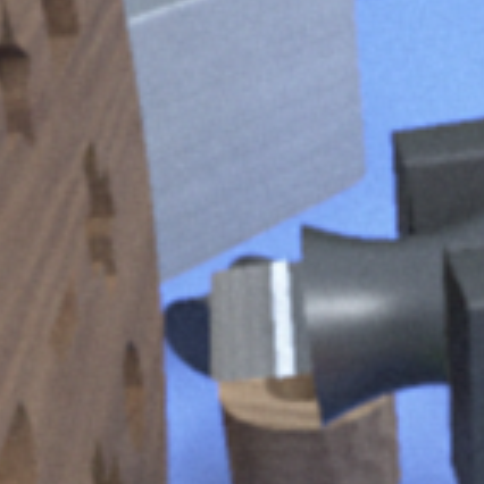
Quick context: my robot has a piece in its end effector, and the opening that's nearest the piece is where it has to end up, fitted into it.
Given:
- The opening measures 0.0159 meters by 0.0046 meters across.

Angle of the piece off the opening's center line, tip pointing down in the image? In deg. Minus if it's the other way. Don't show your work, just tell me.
+2
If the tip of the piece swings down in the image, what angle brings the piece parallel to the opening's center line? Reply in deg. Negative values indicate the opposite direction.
-2
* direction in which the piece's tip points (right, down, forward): [-0.98, 0.12, 0.17]
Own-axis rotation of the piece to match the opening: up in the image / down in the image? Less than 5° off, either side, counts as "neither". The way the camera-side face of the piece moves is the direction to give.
up
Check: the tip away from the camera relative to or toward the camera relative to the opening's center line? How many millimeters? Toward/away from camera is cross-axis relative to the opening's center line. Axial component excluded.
away, 2 mm
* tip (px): (213, 334)
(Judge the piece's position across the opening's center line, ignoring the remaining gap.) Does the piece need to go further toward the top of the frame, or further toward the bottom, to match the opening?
Further toward the top
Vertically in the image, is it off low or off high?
Low
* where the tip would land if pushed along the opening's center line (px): (72, 346)
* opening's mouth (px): (66, 323)
